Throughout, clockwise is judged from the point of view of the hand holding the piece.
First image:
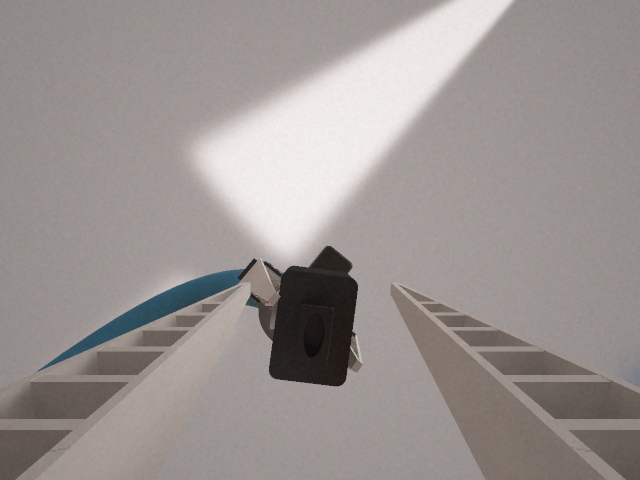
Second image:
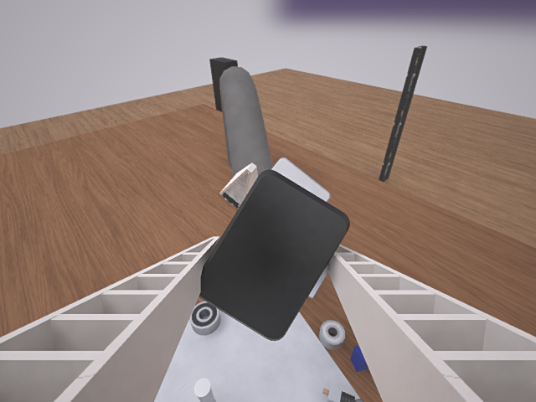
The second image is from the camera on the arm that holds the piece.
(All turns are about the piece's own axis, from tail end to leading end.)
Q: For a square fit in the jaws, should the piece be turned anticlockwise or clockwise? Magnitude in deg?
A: 31 deg anticlockwise
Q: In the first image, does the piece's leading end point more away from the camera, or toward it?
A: toward
